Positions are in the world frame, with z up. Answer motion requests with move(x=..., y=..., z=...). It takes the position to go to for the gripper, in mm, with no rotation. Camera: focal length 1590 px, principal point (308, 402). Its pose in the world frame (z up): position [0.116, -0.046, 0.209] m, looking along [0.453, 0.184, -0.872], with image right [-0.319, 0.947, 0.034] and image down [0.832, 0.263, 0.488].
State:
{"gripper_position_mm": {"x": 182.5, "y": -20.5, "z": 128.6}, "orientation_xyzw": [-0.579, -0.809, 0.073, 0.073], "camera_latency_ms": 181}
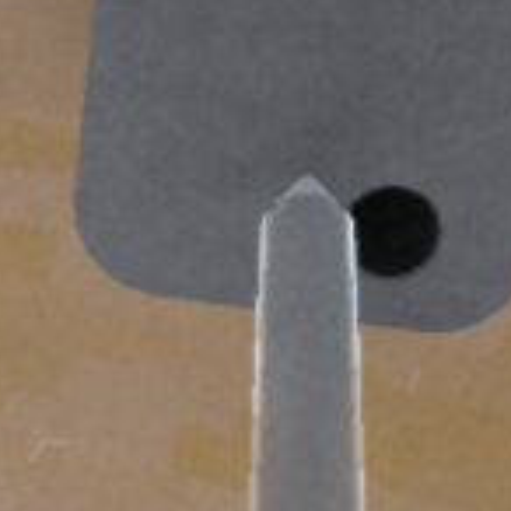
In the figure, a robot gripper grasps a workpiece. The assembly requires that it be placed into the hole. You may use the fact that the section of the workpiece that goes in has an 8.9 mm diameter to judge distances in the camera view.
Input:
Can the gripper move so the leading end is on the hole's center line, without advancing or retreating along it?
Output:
move(x=185.7, y=-10.3, z=128.6)

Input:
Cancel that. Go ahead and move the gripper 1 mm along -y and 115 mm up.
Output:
move(x=182.5, y=-21.5, z=243.6)

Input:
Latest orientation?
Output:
[-0.579, -0.809, 0.073, 0.073]
